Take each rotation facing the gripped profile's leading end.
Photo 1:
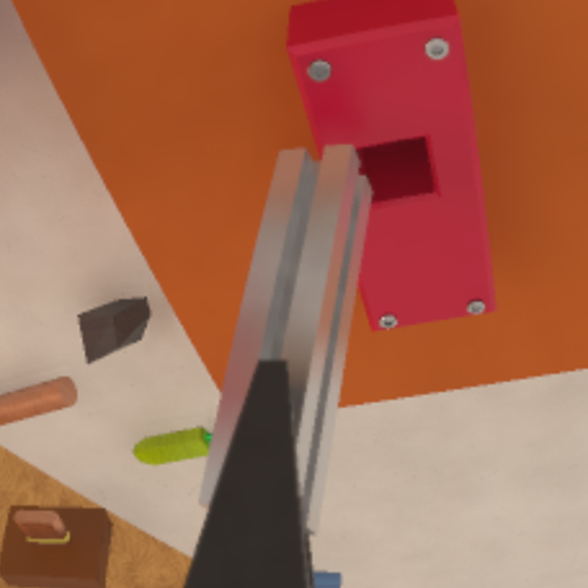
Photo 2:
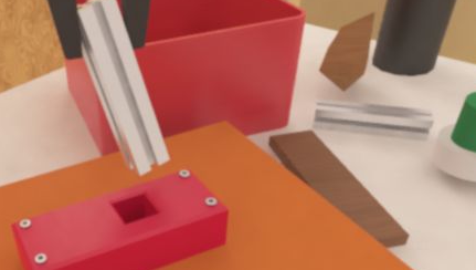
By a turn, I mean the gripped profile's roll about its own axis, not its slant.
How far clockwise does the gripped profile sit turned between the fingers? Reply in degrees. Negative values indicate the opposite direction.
13

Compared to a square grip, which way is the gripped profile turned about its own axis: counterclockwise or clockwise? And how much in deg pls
clockwise, 13°

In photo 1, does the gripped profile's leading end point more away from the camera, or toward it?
away
